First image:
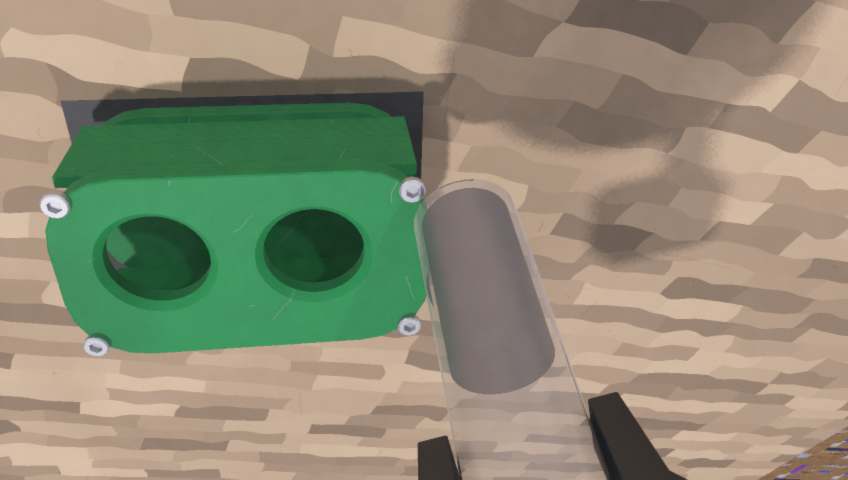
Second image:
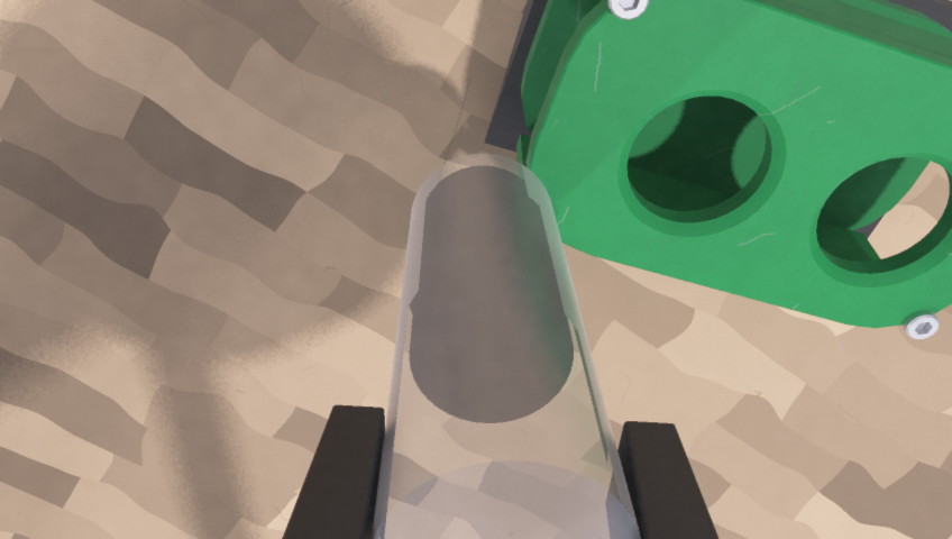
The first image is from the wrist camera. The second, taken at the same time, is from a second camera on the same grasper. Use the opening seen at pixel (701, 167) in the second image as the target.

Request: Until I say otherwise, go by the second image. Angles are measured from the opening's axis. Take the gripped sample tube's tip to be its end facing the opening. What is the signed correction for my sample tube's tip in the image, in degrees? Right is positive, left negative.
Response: 4°
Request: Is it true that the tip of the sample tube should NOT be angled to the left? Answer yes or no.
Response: yes
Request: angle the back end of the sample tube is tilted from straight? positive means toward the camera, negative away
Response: +7°
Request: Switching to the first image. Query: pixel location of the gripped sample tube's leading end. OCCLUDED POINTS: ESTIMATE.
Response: (464, 217)
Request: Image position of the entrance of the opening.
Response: (314, 256)
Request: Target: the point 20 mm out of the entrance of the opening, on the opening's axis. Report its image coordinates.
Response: (315, 303)
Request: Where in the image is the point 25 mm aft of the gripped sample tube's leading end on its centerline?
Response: (484, 291)
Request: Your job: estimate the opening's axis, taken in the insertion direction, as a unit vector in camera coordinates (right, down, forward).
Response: [-0.13, -0.55, 0.82]
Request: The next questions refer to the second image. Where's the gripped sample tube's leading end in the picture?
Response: (481, 218)
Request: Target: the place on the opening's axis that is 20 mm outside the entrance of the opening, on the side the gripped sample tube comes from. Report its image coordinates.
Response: (726, 225)
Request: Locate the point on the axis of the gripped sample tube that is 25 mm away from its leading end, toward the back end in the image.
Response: (486, 285)
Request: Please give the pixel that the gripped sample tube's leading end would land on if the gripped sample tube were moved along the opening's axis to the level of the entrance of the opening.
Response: (482, 188)
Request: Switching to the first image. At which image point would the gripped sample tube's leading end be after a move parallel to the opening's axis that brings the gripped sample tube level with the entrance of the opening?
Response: (457, 195)
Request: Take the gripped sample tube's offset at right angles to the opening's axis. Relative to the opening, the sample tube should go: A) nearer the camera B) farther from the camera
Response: B
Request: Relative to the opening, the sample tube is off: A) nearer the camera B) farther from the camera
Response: A
